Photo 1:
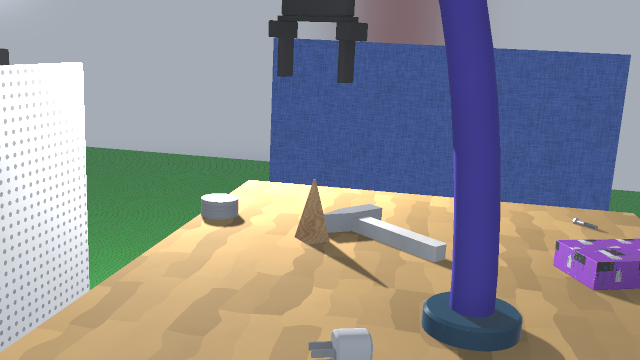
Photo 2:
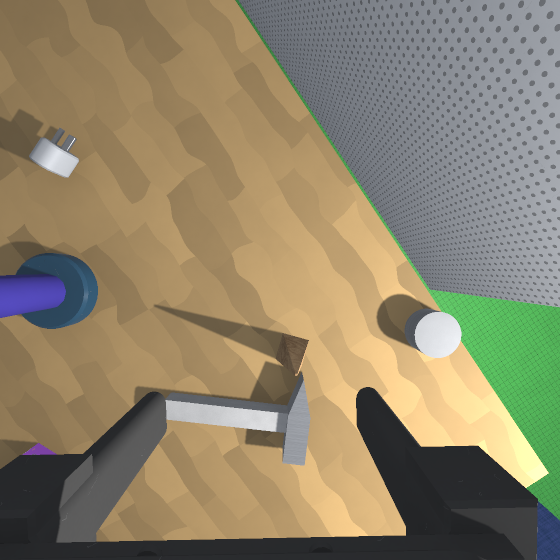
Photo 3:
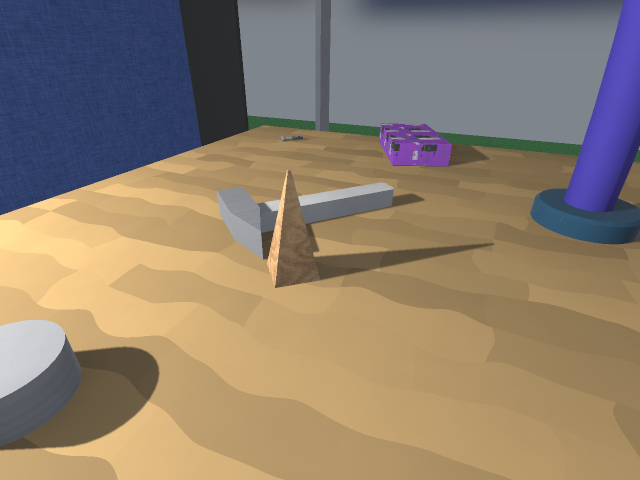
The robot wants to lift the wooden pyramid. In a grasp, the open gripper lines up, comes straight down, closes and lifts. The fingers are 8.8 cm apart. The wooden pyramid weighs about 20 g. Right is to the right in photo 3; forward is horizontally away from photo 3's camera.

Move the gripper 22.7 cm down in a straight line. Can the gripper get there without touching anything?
No.
